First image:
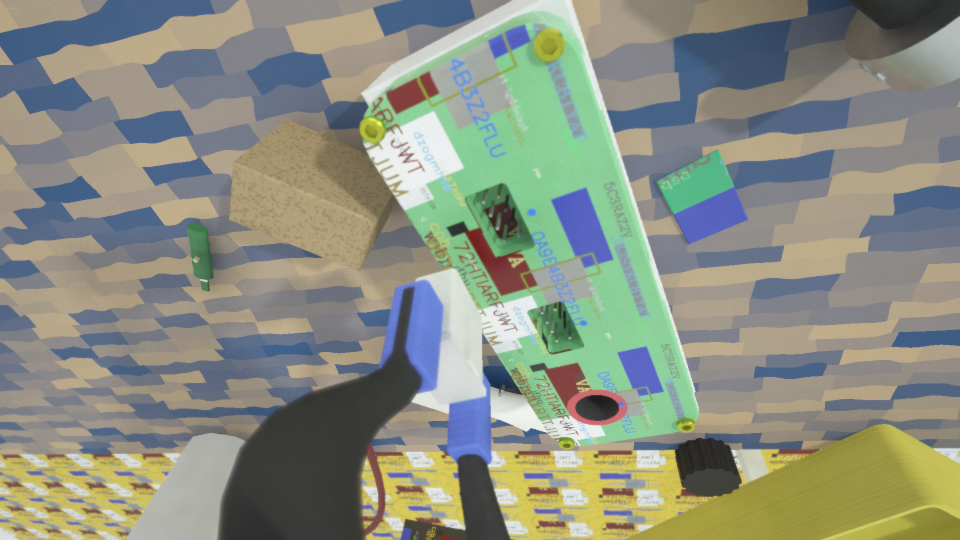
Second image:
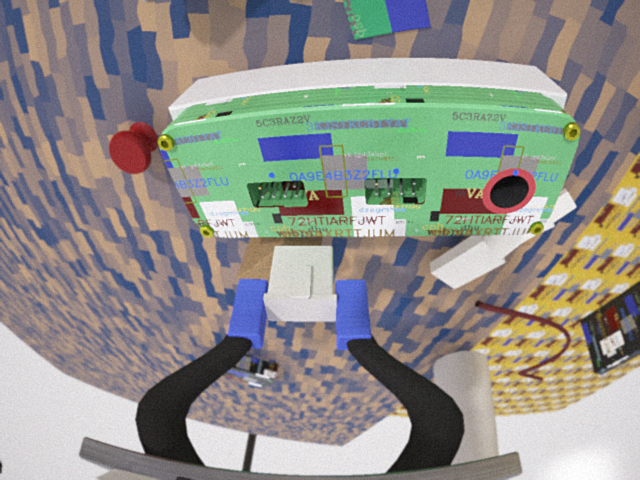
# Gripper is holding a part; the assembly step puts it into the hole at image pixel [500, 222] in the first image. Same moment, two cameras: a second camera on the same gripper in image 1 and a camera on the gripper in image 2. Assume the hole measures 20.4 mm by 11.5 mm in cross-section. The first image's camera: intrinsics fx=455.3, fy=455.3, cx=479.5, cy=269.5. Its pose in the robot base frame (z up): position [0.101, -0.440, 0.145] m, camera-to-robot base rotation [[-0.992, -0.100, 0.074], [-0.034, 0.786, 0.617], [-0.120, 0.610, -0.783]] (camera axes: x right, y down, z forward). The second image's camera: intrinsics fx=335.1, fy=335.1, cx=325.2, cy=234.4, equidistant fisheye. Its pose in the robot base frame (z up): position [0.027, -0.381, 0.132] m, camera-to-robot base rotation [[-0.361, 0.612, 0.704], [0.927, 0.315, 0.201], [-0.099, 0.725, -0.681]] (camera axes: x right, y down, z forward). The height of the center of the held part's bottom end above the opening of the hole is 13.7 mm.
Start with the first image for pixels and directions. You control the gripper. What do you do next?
Swing the part's back end 7 degrees left and 2 degrees closer to the camera, pivoting on its leading end. Twist it 6 degrees counterclockwise, as seen from its back end. Shift the part 8.6 mm right and 17.1 mm closer to the camera. Then guide it straight in.
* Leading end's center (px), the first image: x=450, y=299
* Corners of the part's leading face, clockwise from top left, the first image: x=414, y=278, x=455, y=266, x=483, y=319, x=445, y=328
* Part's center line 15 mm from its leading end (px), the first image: x=446, y=345
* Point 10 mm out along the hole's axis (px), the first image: x=497, y=244
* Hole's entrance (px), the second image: x=277, y=194
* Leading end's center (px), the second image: x=304, y=256
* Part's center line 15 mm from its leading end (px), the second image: x=302, y=290
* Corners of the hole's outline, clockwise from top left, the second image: x=245, y=183, x=303, y=180, x=308, y=206, x=254, y=207
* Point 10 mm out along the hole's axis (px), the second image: x=270, y=214
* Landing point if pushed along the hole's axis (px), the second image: x=309, y=228
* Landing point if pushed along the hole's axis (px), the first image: x=458, y=267

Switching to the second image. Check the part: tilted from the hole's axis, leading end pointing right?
No

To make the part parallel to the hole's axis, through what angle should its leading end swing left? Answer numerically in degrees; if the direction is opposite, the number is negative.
-4

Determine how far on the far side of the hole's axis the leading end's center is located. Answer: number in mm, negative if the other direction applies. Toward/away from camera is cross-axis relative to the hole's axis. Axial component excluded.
12.8

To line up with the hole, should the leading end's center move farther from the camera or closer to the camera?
Closer
